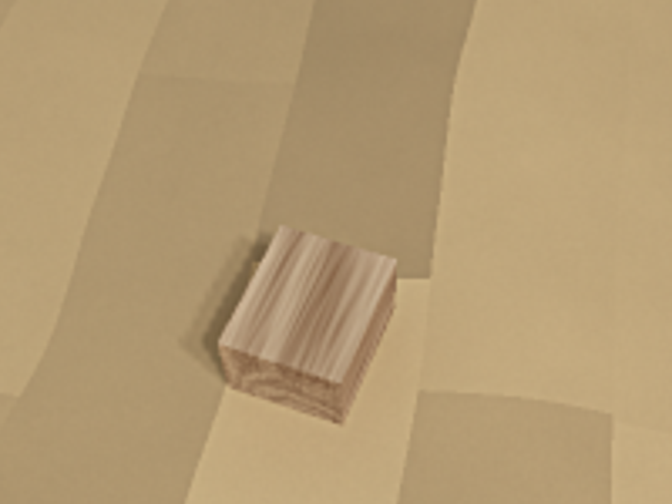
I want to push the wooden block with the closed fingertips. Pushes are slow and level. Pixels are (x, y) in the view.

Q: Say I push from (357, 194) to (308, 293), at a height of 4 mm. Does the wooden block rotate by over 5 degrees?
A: Yes.
